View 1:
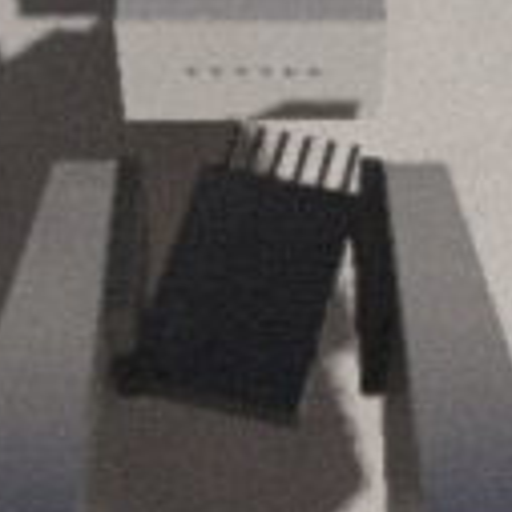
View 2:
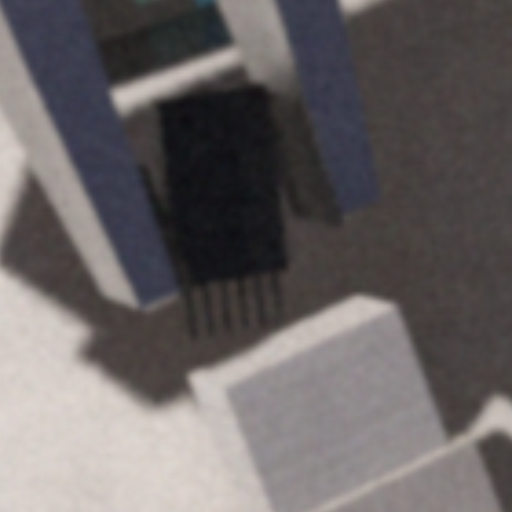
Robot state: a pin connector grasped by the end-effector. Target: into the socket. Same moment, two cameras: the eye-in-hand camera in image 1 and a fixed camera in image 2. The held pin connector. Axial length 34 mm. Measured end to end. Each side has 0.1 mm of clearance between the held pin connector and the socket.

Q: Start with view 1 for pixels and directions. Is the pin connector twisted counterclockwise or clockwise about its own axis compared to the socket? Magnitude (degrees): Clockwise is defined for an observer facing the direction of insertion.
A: 0 deg

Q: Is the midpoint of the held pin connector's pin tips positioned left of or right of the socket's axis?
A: right

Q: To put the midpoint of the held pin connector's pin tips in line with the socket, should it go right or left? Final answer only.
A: left

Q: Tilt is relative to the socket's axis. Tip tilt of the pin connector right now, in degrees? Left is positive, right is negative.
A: -15°

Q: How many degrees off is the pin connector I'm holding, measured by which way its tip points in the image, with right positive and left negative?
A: 15°

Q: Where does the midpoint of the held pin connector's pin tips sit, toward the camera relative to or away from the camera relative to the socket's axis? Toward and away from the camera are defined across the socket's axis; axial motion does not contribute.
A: away

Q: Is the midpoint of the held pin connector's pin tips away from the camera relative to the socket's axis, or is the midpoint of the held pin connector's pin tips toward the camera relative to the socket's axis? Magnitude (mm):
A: away, 6.9 mm
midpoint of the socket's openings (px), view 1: (251, 72)
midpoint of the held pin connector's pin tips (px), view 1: (297, 136)
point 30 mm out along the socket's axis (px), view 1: (251, 313)
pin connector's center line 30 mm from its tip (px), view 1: (222, 368)
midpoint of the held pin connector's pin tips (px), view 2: (237, 330)
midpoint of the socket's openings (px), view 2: (291, 340)
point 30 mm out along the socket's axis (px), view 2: (214, 141)
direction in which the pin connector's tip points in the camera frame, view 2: [0.11, 0.98, 0.16]
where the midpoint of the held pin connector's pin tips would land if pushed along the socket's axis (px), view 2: (244, 349)
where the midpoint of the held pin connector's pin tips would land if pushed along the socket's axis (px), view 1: (296, 115)
